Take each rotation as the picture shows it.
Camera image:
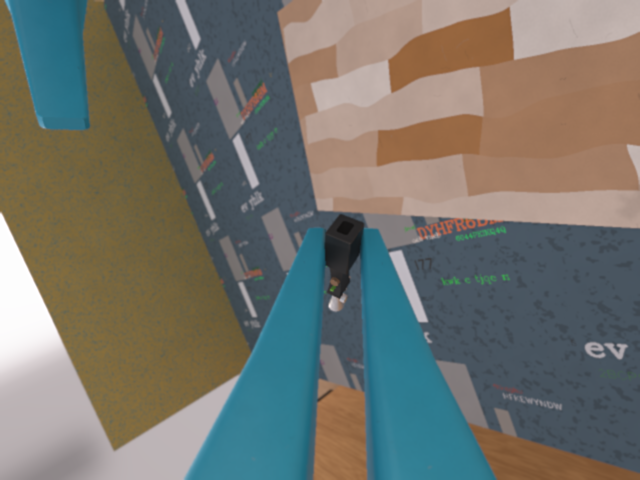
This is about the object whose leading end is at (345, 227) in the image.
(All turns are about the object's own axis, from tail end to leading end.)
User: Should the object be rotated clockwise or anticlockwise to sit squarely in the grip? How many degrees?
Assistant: 26 deg anticlockwise
